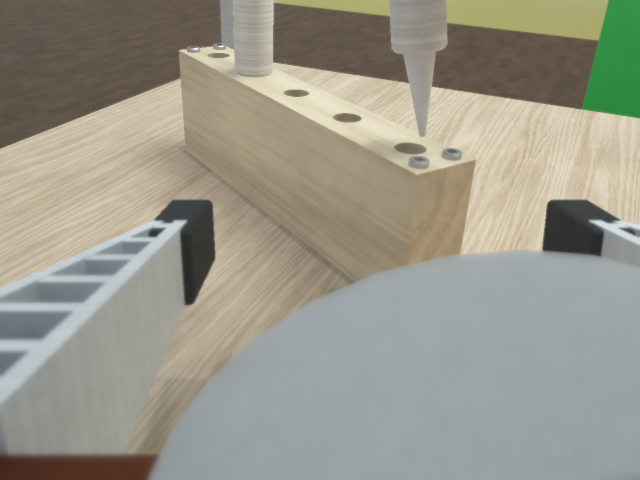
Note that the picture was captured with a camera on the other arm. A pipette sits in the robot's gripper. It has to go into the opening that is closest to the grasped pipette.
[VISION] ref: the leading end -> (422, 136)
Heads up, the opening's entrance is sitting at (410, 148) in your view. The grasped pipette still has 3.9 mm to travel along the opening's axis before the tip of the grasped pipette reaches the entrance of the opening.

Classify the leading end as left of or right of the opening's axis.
right

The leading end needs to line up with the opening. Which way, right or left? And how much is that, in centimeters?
0.35 cm left

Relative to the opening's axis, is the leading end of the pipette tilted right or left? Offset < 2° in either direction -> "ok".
right

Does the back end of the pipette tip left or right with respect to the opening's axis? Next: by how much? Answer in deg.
8.6° left

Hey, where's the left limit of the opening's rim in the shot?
(394, 146)

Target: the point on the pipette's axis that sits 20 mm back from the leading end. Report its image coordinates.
(420, 74)

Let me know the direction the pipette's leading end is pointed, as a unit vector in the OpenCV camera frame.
[0.10, 0.90, 0.43]

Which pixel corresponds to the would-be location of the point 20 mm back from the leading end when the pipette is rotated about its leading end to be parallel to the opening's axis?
(430, 75)

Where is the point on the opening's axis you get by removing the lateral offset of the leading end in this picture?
(411, 137)

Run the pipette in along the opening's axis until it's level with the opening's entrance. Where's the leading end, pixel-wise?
(421, 147)
